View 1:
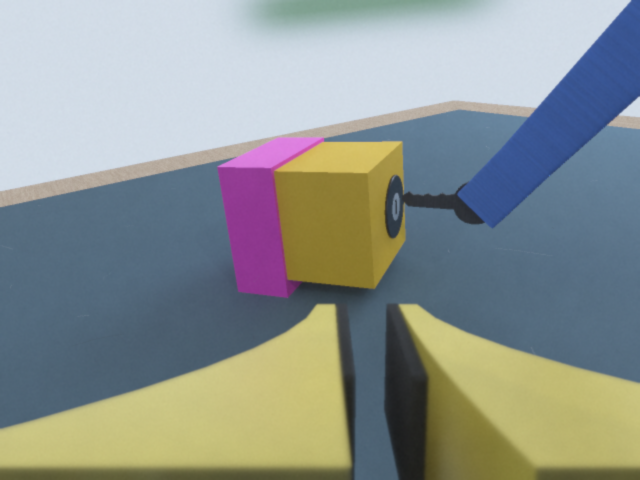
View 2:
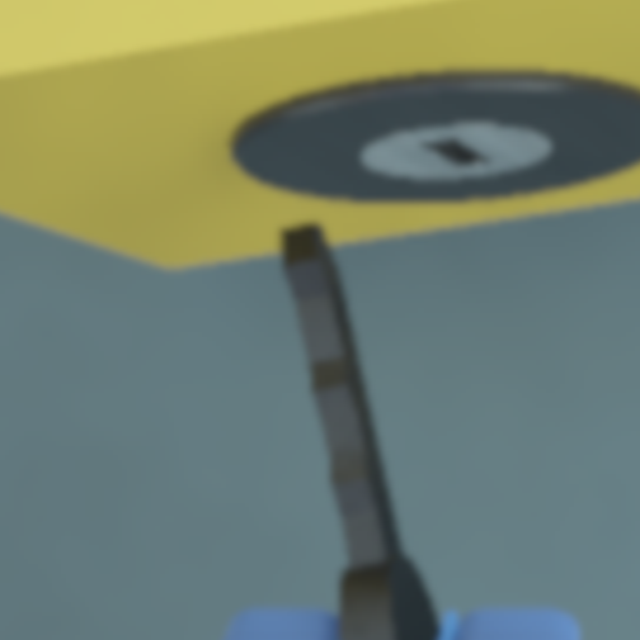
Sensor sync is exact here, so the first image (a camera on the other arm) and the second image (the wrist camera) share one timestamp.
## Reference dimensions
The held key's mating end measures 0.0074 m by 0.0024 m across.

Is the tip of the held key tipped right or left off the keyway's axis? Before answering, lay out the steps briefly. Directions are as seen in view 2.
Tip at [301, 227]
20 mm back along its center line: [366, 515]
If it were straight, that would be at [327, 520]
The difference has a component of 39.7 px right
At about 15.12 px/mm, that's 39.7 / 15.12 = 2.6 mm
Its rear end leans asin(2.6 / 20) = 7° that way, so its tip points left
=> Left
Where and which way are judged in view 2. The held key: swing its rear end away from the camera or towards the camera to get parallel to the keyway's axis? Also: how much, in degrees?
Towards, 1 degree
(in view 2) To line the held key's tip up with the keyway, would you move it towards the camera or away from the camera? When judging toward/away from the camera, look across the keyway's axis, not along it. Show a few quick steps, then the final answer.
View 2: tip at [301, 227], keyway at [457, 152]
View 1: tip at [402, 197], keyway at [396, 206]
Let g be the gap along the axis, d the offset away from view 2's camera, and s the offset to the right in view 2
s ≈ -11.1 mm
In view 2 it looks 4.3 mm out along the axis: 0.97 g + 0.26 d + 0.01 s = 4.3
In view 1 it looks -4.4 mm across the axis (down is positive): 1.0 d + 0.04 s = -4.4
Solving: g = 5.6 mm, d = -4.0 mm
=> Away
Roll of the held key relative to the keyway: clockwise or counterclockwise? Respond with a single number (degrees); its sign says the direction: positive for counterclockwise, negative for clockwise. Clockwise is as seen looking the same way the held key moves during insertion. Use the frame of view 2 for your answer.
-11
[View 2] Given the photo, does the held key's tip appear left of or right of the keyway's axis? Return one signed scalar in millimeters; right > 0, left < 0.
-11.1
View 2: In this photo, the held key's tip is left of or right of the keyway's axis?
Left
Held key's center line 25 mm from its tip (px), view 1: [457, 201]
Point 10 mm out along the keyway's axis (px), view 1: [416, 207]
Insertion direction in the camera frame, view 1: [-0.93, -0.06, 0.37]
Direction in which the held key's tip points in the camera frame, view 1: [-0.96, -0.09, 0.25]
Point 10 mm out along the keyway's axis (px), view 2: [470, 291]
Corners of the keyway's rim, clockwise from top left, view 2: [418, 142], [455, 137], [494, 161], [458, 167]
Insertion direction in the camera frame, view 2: [-0.10, -0.99, 0.07]
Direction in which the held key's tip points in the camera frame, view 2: [-0.23, -0.97, 0.02]
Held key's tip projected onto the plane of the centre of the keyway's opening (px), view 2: [294, 145]
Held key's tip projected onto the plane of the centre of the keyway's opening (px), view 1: [390, 197]
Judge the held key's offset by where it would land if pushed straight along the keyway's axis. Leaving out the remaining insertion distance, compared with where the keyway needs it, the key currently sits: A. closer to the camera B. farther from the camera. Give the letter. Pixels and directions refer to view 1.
A
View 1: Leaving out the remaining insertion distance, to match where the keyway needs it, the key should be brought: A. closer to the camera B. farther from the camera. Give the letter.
B
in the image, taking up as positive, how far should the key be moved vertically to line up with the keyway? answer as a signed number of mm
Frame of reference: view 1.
-4.5 mm
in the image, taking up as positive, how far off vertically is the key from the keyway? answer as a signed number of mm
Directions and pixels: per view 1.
+4.5 mm
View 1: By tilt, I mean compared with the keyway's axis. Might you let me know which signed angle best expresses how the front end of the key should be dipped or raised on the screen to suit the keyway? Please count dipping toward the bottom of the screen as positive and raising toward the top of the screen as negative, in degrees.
+2°
